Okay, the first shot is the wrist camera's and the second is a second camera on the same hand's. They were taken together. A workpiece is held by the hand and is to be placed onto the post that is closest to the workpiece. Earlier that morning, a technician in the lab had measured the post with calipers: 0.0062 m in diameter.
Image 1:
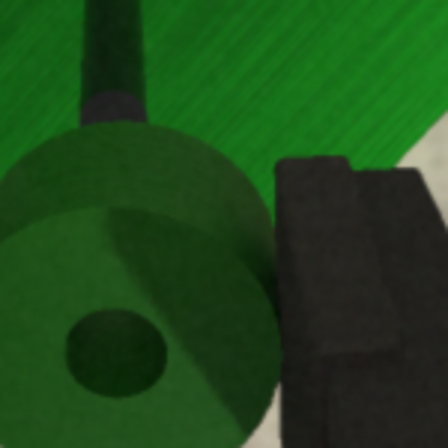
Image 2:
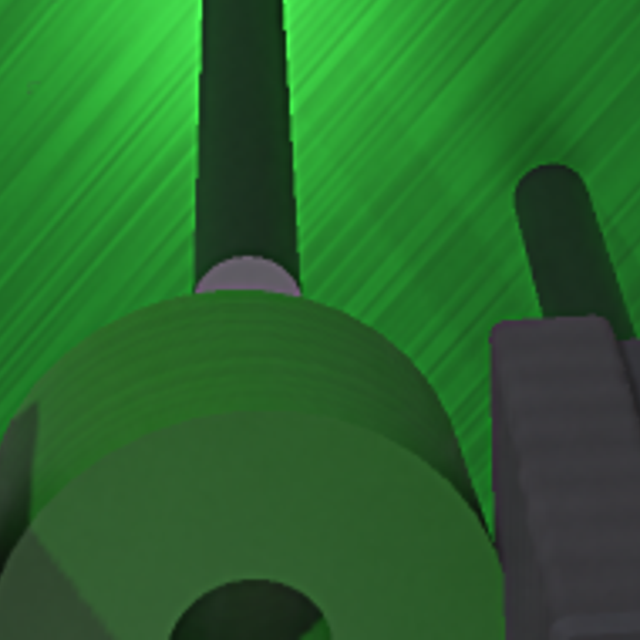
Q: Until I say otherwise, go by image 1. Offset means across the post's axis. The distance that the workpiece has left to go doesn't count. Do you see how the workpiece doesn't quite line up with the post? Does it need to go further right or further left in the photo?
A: It needs to go further left.
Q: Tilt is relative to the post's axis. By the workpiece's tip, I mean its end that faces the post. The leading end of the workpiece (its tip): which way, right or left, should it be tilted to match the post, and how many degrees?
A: Left, 5°
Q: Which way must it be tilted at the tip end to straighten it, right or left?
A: left
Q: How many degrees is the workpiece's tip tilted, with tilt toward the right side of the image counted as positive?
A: 5°
